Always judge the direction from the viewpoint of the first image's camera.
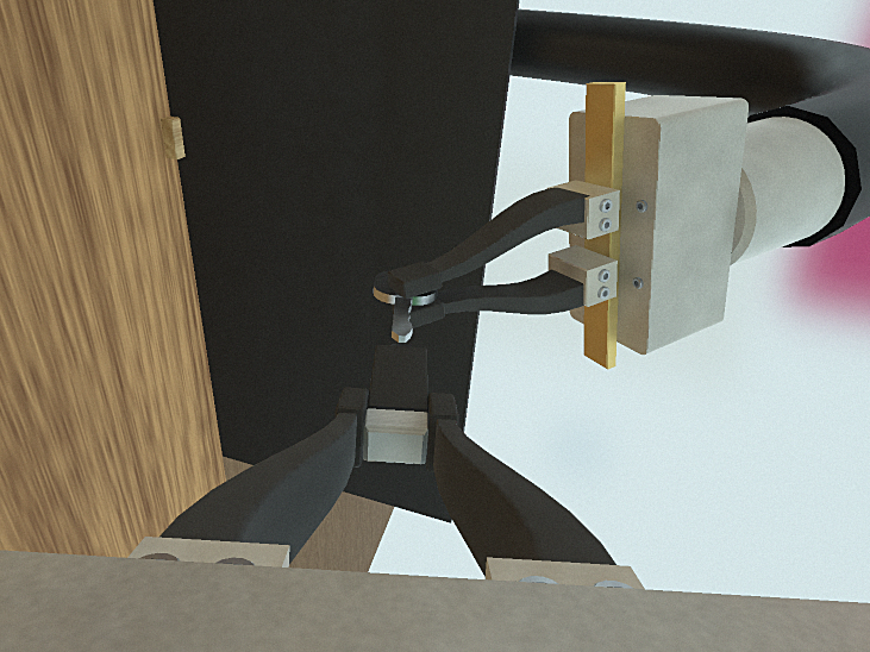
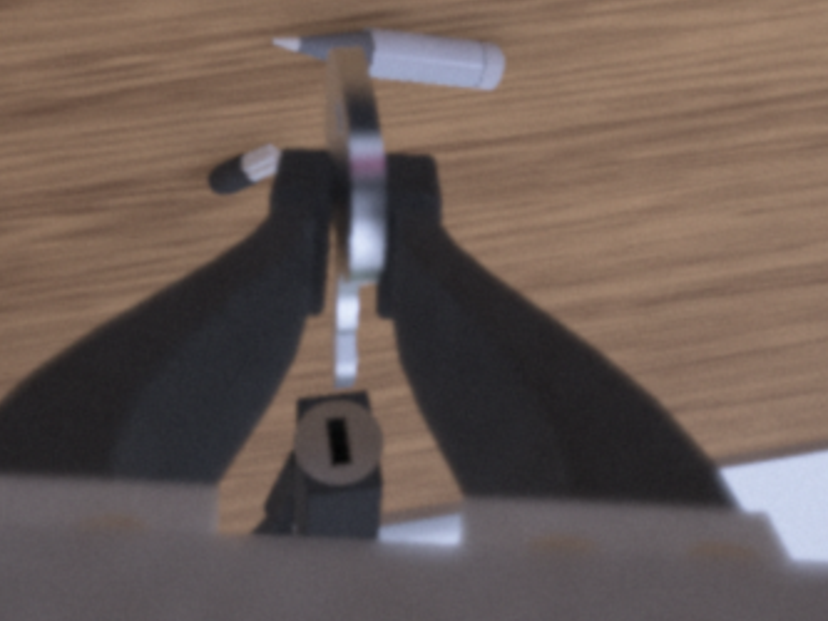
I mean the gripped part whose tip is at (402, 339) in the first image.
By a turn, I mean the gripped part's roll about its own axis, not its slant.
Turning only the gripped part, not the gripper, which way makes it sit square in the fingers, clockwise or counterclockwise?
Counterclockwise
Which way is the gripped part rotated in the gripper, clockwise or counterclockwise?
Clockwise
